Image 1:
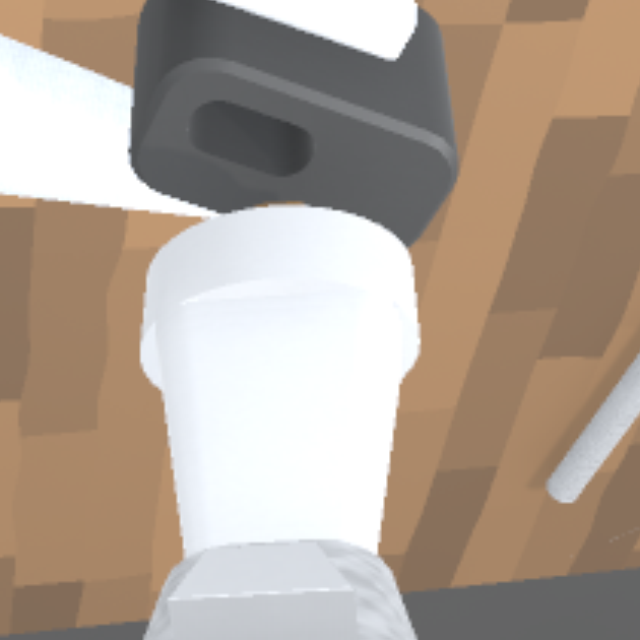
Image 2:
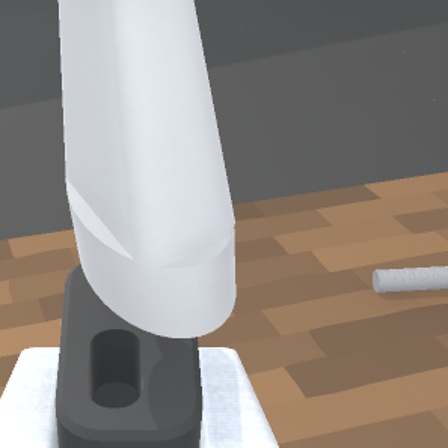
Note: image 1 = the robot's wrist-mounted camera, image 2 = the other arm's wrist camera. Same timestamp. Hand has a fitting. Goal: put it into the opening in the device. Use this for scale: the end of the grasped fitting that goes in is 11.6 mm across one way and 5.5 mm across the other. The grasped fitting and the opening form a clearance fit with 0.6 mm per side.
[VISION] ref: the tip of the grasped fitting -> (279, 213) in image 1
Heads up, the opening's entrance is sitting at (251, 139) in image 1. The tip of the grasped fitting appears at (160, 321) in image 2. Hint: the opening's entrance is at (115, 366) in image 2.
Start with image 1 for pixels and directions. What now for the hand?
Tilt the fitting's tail end 6° farther from the camera, pivoting on its leading end. Twist it 29° clockwise, as seen from its tail end. Move the fitting 2.7 mm left and 7.6 mm closer to the camera. Then push it straight in.
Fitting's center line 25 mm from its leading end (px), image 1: (279, 372)
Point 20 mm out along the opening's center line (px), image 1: (251, 279)
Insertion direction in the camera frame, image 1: [-0.02, -0.72, 0.70]
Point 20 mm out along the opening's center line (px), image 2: (113, 246)
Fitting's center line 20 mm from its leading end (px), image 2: (147, 207)
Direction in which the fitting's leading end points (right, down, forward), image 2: [0.10, 0.76, 0.65]
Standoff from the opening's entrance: 2.2 mm
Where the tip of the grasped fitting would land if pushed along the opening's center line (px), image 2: (160, 333)
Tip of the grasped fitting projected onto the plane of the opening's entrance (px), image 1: (279, 198)
